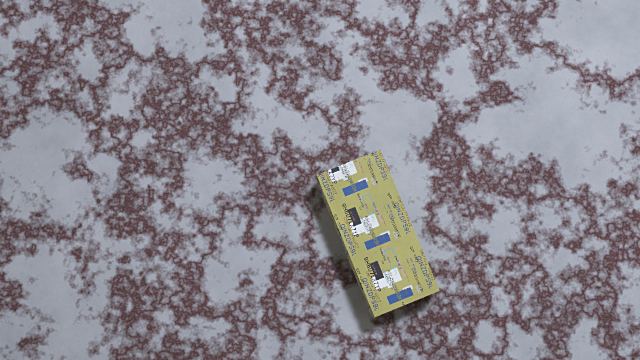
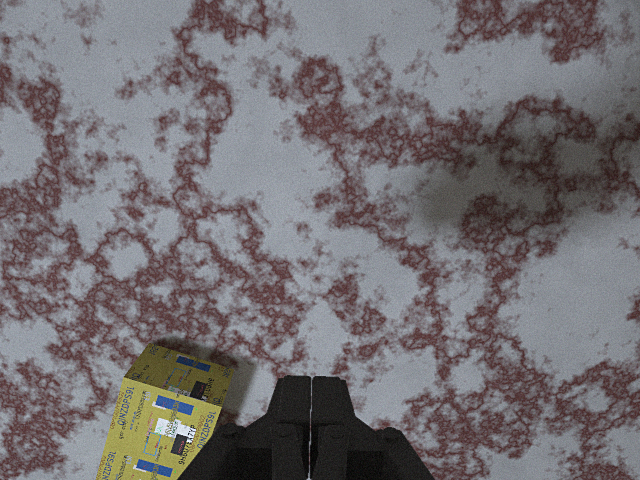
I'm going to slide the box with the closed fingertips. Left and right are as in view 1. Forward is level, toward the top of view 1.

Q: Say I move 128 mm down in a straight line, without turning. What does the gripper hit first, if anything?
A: Nothing
